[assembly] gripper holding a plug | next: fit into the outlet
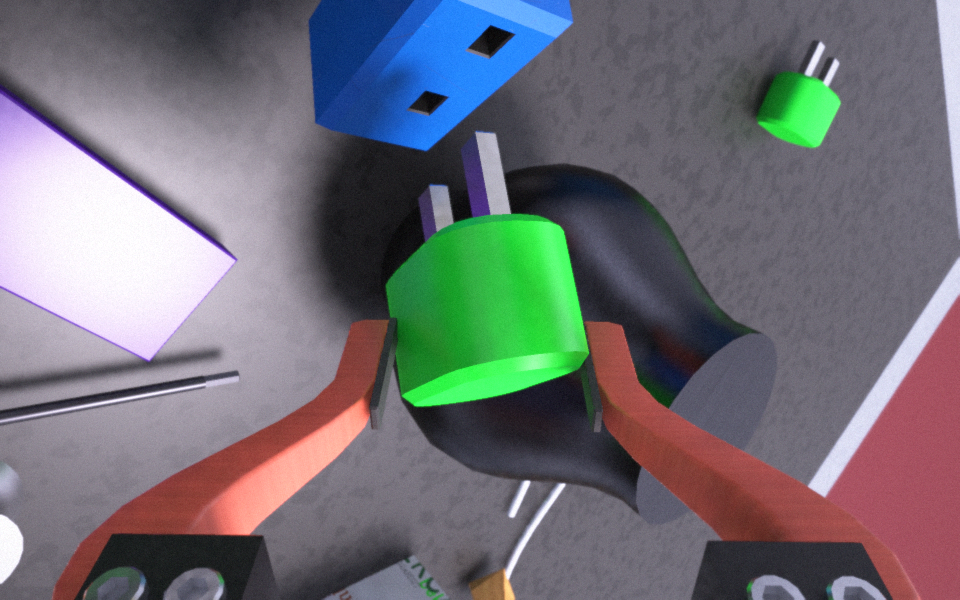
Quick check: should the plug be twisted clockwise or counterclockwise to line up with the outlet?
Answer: clockwise
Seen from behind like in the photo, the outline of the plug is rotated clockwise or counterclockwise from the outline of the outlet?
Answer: counterclockwise
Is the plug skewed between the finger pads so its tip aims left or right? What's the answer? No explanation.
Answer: Left
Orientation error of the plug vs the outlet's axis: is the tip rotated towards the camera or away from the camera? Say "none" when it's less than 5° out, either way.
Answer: none
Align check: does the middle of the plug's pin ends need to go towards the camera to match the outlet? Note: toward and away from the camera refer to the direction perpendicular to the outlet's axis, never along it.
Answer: Yes
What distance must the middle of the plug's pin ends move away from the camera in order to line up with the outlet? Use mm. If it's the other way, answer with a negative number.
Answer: -4.5
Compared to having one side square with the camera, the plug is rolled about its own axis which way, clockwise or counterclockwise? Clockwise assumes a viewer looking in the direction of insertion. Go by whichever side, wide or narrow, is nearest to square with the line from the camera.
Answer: Clockwise
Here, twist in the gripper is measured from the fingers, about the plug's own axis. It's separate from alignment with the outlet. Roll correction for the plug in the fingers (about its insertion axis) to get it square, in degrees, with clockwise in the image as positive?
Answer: -26°
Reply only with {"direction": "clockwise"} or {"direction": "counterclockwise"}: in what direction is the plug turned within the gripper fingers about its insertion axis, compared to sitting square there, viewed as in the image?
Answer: {"direction": "clockwise"}
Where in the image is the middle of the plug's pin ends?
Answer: (453, 166)
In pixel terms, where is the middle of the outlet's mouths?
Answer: (456, 75)
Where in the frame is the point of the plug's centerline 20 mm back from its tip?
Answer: (470, 264)
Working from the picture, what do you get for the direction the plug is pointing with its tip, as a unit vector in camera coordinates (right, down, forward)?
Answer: [-0.17, -0.96, 0.23]
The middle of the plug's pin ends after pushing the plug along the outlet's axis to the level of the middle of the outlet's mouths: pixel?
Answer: (443, 89)
